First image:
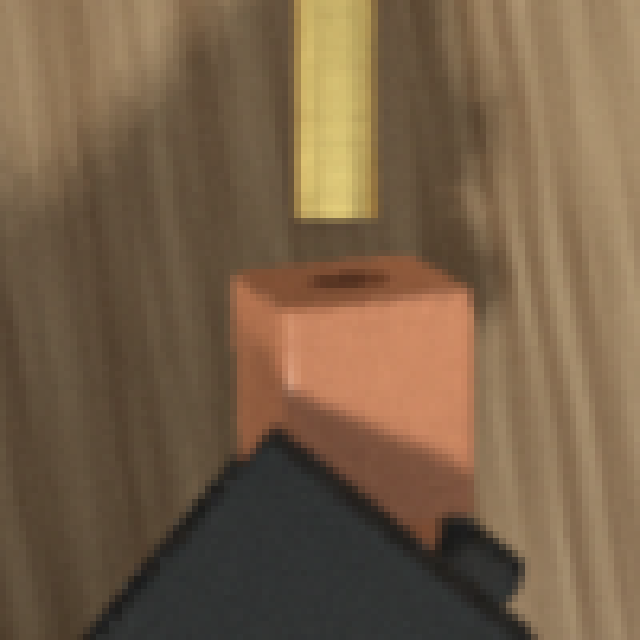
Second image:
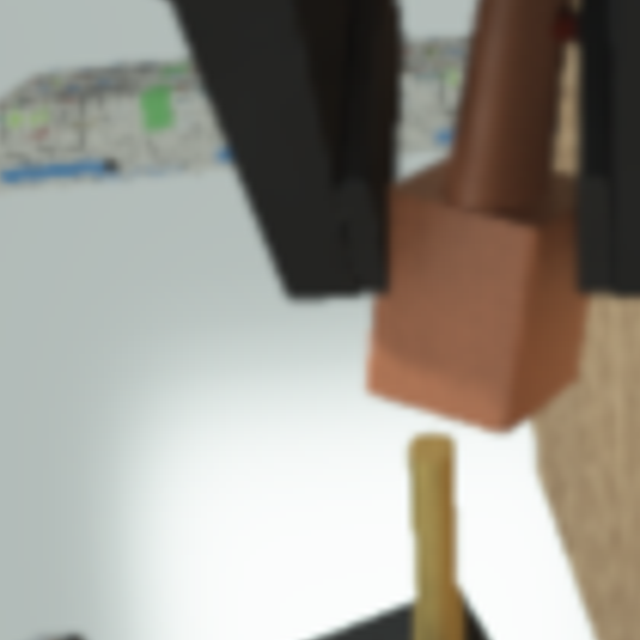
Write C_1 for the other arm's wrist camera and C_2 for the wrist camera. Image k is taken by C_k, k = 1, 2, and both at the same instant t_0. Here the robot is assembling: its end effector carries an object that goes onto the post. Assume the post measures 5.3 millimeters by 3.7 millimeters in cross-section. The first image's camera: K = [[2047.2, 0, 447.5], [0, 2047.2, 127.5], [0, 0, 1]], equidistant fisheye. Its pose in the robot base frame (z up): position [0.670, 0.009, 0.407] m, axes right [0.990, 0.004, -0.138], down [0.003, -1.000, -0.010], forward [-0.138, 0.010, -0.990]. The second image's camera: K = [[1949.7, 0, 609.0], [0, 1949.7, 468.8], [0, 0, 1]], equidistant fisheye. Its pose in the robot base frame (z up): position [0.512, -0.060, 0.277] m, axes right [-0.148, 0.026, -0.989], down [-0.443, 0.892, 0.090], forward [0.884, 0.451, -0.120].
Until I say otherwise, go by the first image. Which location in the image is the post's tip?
(335, 216)
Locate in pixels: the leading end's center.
(349, 279)
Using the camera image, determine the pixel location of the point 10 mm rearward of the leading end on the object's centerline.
(353, 419)
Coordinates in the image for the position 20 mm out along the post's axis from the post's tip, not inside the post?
(337, 512)
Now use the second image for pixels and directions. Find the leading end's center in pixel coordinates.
(472, 387)
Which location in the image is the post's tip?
(431, 446)
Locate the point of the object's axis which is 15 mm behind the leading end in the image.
(498, 196)
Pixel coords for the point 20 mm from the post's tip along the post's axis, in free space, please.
(421, 192)
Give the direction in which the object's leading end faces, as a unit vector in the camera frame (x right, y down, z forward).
[-0.15, 0.89, 0.43]
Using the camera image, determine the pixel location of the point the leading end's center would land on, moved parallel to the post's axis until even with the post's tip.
(474, 441)
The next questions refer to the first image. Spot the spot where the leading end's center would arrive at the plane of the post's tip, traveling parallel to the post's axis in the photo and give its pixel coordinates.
(349, 214)
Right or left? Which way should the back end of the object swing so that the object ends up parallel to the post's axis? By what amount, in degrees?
1.1° left
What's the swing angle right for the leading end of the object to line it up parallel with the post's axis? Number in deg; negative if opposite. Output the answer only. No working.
1.1
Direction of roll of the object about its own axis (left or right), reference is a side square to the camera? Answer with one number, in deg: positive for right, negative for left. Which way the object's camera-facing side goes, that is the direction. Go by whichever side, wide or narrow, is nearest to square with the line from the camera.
19.4
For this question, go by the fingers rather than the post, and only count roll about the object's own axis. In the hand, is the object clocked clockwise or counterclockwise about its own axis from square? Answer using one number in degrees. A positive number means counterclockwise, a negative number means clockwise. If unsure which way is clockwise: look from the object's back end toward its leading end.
-22.3
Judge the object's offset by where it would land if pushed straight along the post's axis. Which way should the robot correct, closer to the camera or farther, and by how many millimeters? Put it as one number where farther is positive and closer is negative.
-3 mm
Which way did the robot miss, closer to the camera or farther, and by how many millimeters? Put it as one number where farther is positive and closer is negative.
+3 mm
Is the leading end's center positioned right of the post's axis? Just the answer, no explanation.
yes
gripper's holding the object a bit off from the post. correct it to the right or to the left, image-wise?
to the left
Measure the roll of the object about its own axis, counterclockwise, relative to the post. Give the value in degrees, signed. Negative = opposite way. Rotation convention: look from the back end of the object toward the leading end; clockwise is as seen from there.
-22.3
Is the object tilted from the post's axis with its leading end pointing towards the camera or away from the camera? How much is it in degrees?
8.3° towards
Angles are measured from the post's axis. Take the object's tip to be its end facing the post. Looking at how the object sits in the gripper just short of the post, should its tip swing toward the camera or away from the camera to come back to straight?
Its tip should swing 8.3° away from the camera.
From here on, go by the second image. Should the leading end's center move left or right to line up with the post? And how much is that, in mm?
3 mm left
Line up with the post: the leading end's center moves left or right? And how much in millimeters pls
3 mm left
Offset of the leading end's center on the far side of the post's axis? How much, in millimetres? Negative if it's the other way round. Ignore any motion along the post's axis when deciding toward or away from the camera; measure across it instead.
0
